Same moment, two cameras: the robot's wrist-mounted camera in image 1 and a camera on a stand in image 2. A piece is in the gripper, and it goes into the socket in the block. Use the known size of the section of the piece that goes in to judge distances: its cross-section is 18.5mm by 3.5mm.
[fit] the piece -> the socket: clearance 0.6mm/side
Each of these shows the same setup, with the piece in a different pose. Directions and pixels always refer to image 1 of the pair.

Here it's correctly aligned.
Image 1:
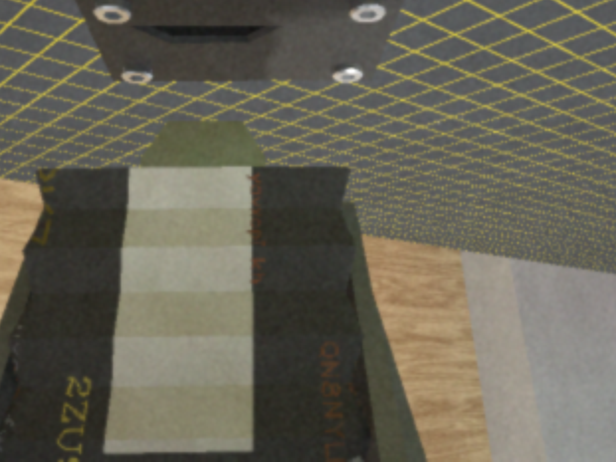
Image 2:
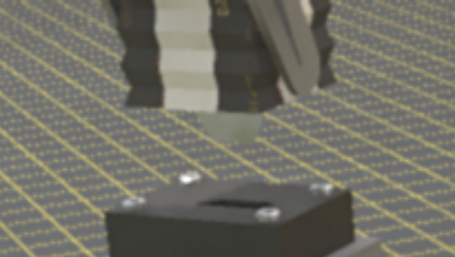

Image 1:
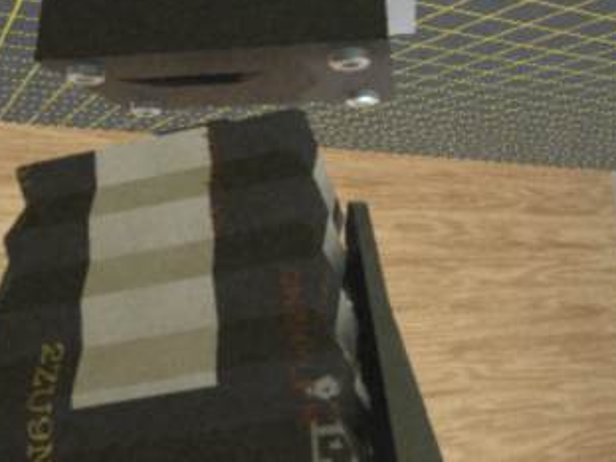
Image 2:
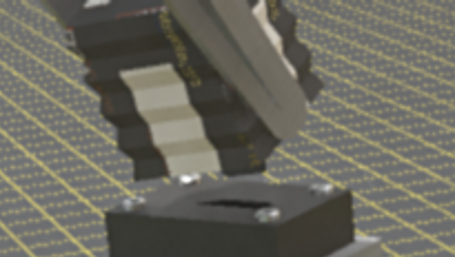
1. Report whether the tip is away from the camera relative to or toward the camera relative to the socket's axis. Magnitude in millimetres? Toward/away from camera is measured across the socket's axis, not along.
away, 3.2 mm
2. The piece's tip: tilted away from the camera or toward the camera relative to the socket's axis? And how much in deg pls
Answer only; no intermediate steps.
away, 21.4°
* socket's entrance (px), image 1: (195, 80)
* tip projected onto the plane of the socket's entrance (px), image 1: (196, 85)
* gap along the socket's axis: 7.0 mm

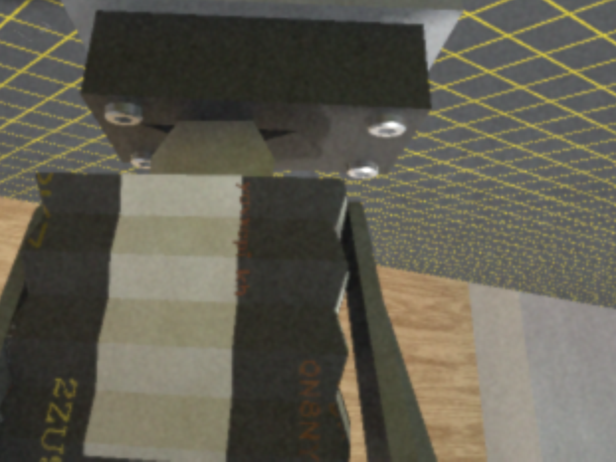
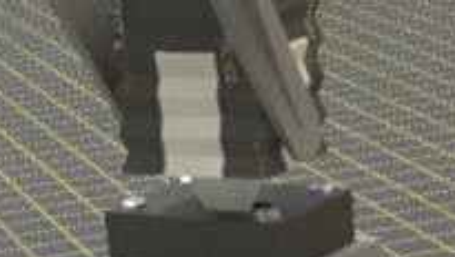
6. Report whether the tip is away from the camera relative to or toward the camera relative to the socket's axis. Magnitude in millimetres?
toward, 5.9 mm
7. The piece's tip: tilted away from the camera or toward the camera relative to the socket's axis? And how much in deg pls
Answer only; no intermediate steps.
toward, 2.7°
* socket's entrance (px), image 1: (220, 133)
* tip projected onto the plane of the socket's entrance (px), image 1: (217, 121)
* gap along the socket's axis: 0.2 mm

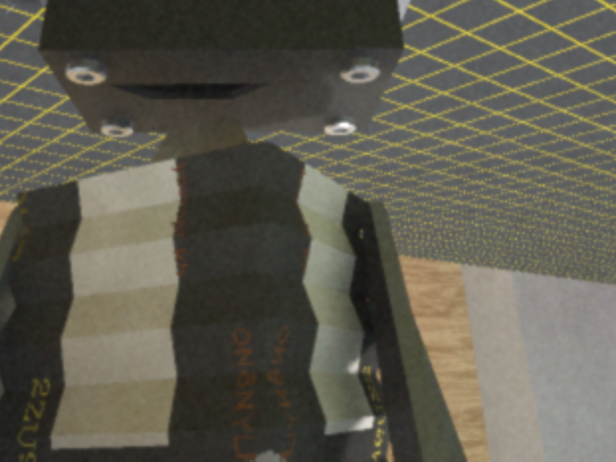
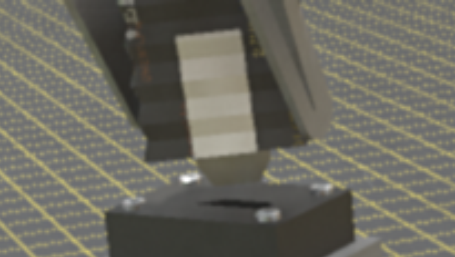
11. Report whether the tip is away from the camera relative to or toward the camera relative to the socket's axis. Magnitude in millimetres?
away, 1.9 mm
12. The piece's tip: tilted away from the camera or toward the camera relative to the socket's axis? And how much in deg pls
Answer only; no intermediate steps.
away, 2.2°
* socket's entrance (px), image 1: (190, 91)
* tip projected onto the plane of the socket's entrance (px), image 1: (204, 96)
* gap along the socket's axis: 4.6 mm
